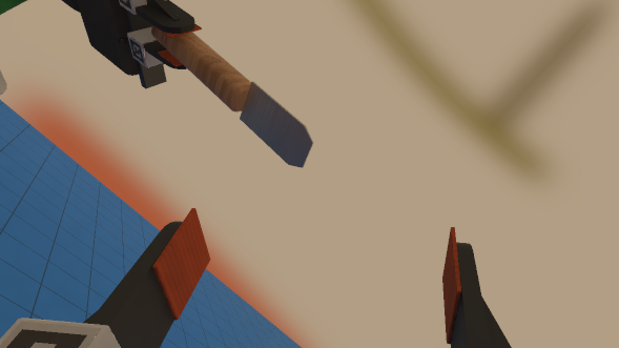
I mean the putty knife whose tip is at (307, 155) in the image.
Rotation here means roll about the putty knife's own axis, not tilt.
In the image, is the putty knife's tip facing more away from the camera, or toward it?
Toward

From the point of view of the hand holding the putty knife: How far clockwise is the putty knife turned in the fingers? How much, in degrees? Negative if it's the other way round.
-20

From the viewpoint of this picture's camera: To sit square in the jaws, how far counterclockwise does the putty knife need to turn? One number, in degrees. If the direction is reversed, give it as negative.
+20

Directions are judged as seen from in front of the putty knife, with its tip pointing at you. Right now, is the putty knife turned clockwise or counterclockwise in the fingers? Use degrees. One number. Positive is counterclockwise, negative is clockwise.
-20

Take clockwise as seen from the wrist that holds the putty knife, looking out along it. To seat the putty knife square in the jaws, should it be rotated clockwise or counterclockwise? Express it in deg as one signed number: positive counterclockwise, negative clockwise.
-20
